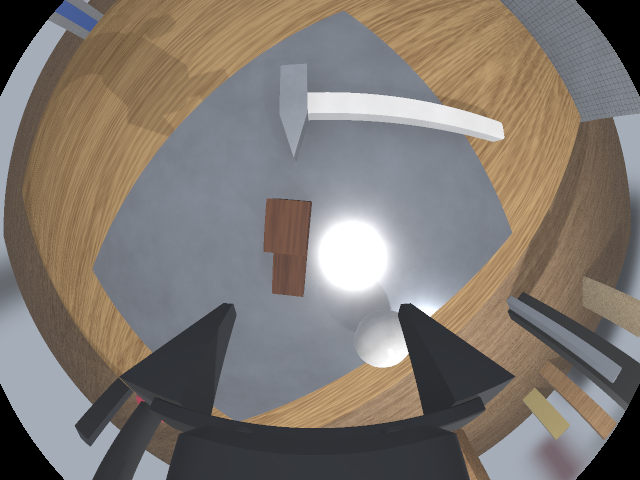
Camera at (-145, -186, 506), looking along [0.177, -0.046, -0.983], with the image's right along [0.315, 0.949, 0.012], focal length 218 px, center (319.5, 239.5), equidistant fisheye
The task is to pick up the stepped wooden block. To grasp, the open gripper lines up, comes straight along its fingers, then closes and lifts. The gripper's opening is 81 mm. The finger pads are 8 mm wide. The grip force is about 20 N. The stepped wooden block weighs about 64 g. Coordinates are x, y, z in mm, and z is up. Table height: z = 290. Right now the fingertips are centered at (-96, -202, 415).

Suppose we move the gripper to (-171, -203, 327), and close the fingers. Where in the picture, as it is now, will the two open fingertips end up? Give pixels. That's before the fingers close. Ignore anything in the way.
(240, 179) and (336, 177)

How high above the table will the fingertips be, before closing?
37 mm

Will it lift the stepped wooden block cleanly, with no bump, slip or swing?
No.

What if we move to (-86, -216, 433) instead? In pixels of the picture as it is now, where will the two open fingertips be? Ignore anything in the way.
(208, 349) and (385, 355)

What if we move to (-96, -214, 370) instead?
(242, 282) and (360, 283)

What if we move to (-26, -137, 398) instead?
(383, 355) and (477, 338)

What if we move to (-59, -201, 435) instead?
(260, 389) and (422, 381)
